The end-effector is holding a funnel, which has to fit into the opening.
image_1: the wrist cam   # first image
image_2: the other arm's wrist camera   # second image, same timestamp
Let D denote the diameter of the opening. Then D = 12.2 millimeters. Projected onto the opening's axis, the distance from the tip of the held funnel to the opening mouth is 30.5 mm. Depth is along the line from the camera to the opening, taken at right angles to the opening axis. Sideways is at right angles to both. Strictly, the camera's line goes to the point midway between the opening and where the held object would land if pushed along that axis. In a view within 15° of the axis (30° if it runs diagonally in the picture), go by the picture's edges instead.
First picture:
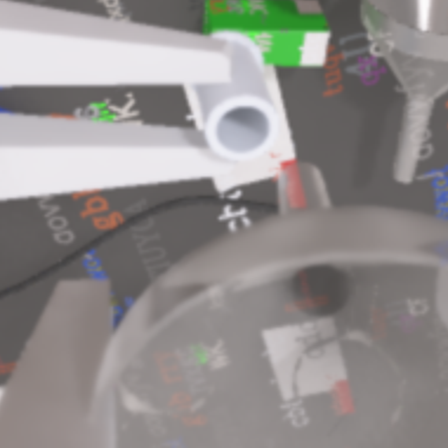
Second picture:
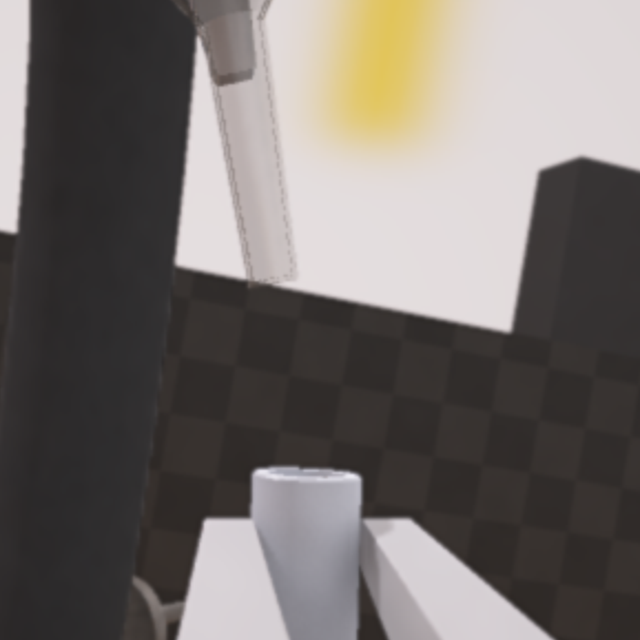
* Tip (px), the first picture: [300, 182]
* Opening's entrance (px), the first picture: [242, 129]
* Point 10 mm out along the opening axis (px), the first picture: [249, 153]
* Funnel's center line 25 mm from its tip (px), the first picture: [310, 240]
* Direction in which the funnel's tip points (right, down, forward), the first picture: [0.13, -0.33, 0.93]
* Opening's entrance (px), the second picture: [306, 473]
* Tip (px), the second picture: [273, 283]
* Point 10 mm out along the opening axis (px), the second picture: [308, 409]
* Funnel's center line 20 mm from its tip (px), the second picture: [254, 160]
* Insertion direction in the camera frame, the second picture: [-0.03, 1.00, -0.02]
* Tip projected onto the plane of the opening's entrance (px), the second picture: [268, 468]
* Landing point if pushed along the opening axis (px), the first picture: [271, 106]

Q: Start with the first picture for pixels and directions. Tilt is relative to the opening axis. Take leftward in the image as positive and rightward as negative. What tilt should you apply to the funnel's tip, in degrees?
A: 4°

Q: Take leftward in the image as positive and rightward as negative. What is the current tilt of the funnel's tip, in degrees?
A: -4°

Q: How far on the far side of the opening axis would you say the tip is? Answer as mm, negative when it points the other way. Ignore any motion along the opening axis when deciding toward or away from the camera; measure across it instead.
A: -3.3

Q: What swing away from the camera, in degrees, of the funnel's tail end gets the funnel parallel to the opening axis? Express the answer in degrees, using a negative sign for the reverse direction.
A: +13

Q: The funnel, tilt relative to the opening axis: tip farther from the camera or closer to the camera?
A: Farther
